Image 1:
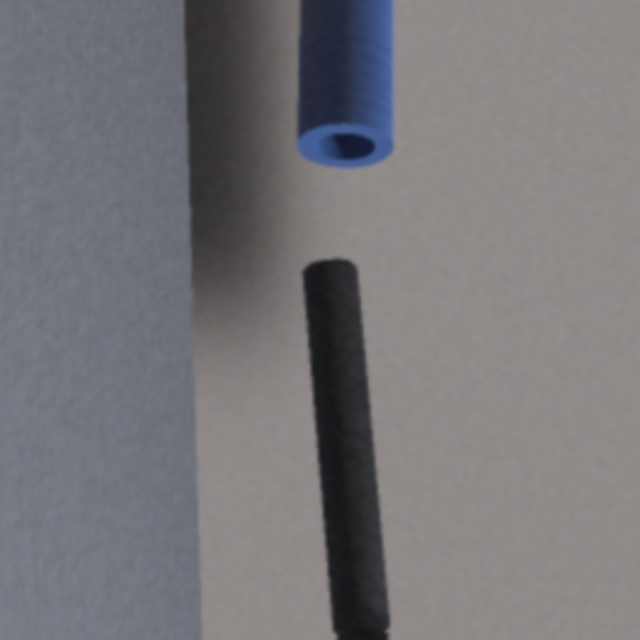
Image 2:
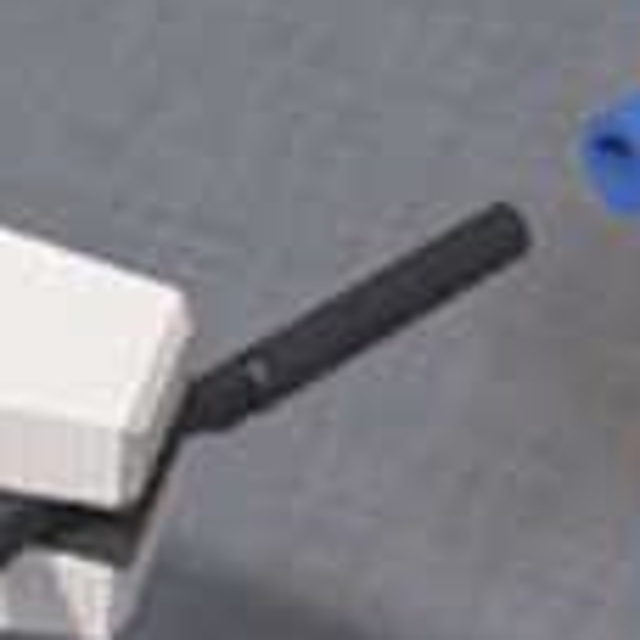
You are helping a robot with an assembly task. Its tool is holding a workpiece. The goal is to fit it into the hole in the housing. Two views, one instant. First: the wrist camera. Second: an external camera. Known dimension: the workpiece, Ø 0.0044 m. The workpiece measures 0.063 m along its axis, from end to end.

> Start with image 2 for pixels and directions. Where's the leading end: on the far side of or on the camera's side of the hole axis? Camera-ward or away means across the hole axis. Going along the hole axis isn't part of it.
Far side
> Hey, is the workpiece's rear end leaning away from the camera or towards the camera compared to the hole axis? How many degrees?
Towards, 9.6°
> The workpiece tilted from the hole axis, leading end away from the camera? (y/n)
Yes
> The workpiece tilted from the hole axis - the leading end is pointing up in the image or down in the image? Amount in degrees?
Up, 3.3°
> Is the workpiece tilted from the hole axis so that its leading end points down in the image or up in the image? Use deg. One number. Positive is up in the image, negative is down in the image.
3.3
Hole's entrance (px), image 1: (345, 146)
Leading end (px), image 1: (329, 264)
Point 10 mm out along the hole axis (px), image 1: (344, 262)
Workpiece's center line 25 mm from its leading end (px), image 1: (358, 587)
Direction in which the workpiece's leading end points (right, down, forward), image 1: [-0.09, -0.98, 0.18]
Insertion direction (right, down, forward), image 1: [0.00, -0.95, 0.32]
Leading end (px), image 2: (511, 228)
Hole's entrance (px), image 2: (618, 164)
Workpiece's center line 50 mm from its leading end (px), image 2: (15, 522)
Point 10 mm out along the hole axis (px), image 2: (514, 215)
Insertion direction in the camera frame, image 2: [0.78, -0.31, 0.54]
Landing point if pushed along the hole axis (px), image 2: (616, 177)
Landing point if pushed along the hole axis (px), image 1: (330, 147)
